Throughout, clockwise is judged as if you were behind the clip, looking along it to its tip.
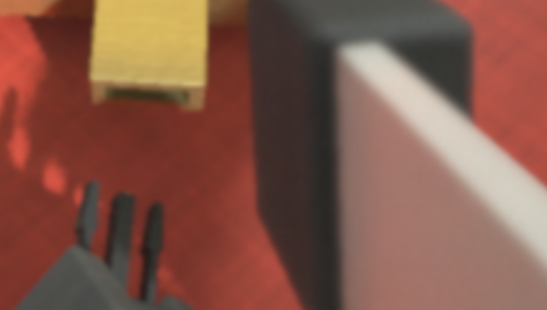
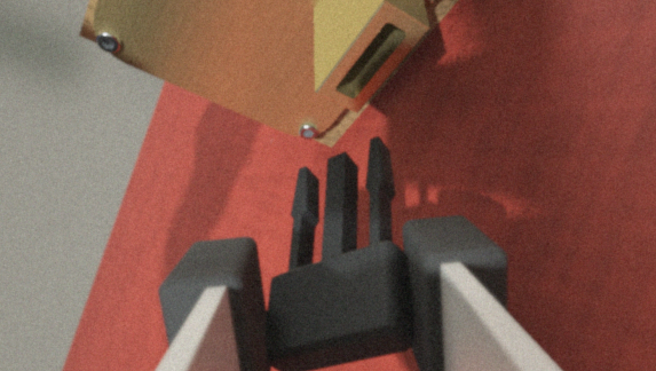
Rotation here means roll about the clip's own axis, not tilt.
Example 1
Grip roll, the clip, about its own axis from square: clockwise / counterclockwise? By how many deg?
counterclockwise, 29°
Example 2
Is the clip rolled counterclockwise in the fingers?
yes
